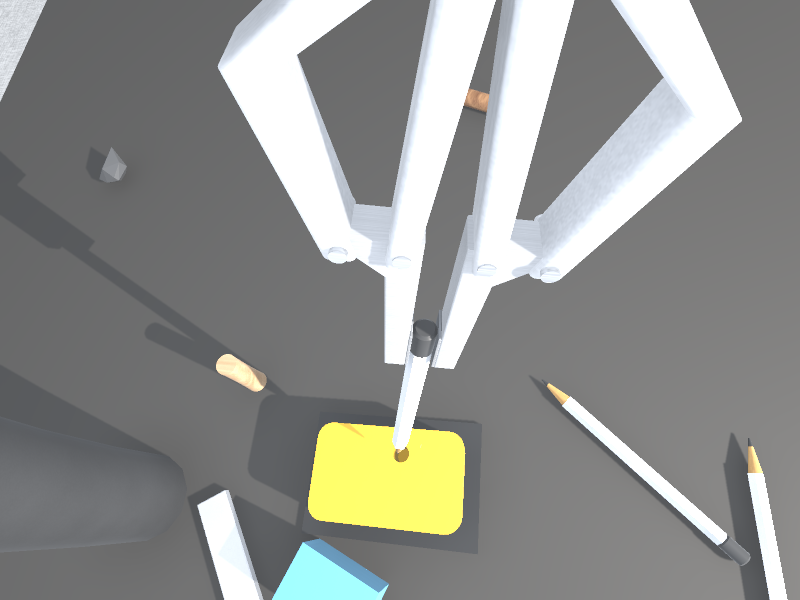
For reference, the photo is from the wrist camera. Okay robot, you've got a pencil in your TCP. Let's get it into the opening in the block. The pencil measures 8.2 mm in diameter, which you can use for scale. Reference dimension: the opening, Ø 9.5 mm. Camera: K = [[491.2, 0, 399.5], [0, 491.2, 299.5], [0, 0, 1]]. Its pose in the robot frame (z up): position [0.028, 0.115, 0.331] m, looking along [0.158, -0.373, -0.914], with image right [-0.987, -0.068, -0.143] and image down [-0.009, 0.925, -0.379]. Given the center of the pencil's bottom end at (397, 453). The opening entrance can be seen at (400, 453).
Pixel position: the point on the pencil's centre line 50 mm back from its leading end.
(404, 421)

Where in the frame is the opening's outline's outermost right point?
(409, 453)

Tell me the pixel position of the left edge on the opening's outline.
(392, 453)

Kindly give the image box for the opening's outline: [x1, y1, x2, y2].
[392, 445, 409, 462]

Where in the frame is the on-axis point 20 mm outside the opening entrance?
(395, 450)

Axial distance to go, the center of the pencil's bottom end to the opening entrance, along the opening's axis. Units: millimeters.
Can't tell exactly when looking along the axis: probably 0 to 24 mm. A look from the side would help.

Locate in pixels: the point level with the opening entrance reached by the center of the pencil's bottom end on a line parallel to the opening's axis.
(400, 455)

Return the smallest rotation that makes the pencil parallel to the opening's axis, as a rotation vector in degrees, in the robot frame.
[-12, 11, 0]

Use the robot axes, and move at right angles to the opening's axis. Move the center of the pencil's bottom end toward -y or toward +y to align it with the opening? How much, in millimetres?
-y, 0.8 mm

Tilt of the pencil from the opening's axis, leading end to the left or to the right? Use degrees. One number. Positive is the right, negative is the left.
-12

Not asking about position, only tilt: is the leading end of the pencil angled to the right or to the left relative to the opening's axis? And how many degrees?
Left, 12°

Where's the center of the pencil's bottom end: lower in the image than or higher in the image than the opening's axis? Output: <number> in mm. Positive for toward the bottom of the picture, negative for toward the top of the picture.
0.8

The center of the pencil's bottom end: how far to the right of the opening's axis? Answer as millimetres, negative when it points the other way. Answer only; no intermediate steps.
-0.1

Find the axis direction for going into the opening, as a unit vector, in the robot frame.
[0.00, 0.00, -1.00]

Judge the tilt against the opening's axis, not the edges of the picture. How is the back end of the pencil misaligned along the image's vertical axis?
Tilted up

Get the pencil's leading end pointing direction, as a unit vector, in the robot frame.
[0.19, 0.20, -0.96]

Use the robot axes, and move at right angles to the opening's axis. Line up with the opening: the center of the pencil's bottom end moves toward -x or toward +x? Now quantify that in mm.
0.0 mm
